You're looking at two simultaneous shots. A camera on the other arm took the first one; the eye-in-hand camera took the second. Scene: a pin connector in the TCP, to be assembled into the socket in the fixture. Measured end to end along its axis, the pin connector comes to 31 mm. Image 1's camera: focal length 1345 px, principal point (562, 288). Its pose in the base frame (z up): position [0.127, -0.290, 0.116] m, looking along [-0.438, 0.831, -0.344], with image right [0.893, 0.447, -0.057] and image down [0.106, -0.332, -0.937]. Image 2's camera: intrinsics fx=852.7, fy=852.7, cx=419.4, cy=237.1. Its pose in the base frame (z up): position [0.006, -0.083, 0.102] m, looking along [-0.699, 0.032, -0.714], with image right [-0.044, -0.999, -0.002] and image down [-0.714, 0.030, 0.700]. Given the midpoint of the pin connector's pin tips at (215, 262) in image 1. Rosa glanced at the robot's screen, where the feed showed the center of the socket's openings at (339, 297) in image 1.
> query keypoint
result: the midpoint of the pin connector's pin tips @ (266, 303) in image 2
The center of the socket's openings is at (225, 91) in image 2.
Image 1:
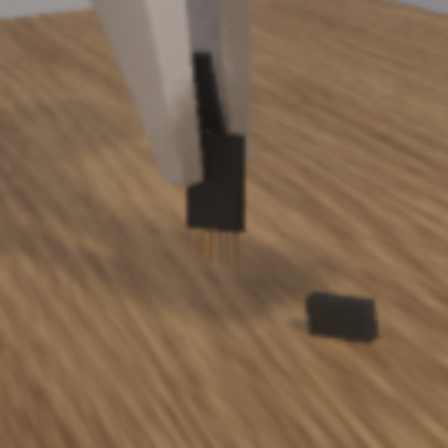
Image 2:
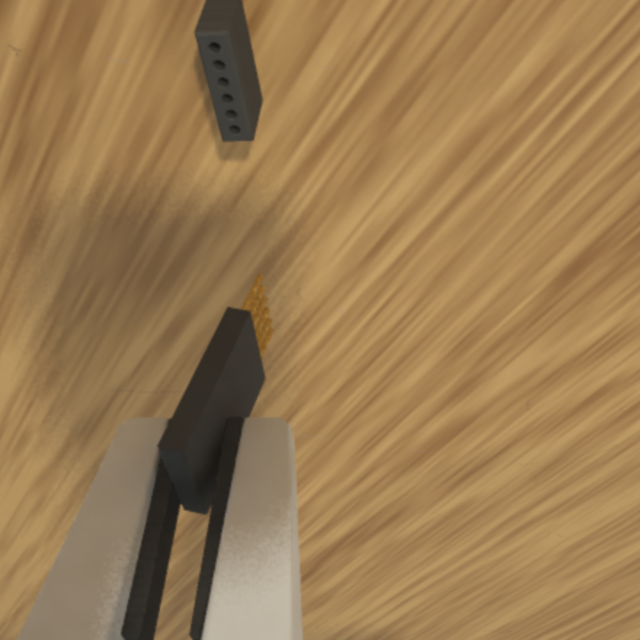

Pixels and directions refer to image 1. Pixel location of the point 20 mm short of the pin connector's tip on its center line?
(215, 179)

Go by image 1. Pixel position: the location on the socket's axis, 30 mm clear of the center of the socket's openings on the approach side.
(323, 172)

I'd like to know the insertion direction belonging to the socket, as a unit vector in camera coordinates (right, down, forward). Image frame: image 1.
[0.06, 0.94, 0.34]

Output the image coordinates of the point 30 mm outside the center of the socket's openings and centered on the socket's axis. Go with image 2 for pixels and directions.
(177, 257)

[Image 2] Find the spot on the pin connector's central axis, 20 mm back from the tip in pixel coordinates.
(216, 411)

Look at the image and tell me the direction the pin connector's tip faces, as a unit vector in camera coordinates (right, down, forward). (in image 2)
[0.22, -0.69, 0.69]

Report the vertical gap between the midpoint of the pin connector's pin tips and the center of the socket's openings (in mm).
5

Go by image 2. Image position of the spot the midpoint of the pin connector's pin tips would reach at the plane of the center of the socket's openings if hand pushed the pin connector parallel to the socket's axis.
(270, 280)

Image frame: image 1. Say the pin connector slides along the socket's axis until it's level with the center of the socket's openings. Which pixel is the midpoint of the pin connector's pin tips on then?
(218, 281)

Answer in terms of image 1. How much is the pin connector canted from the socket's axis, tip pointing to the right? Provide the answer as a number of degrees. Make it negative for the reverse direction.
-8

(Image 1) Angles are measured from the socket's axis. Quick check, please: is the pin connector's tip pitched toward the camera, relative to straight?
Yes

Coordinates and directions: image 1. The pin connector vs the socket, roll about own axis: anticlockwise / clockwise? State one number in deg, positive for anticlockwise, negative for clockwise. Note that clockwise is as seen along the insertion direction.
-3

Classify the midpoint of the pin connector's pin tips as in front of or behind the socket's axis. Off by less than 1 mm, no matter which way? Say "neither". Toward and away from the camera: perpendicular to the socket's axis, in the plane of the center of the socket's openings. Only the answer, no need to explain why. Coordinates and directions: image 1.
behind

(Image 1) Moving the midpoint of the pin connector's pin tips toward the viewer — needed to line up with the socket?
yes

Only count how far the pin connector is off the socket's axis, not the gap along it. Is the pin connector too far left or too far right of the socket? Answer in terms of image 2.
right

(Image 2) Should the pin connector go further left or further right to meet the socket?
left
